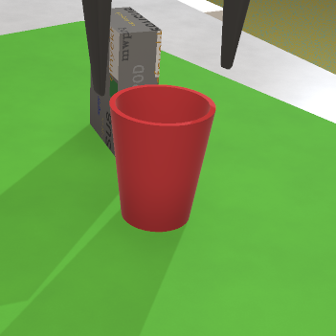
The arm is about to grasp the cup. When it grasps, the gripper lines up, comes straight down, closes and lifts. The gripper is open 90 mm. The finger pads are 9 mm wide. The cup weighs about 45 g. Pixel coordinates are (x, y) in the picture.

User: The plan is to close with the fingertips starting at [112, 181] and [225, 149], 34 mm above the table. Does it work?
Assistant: Yes.
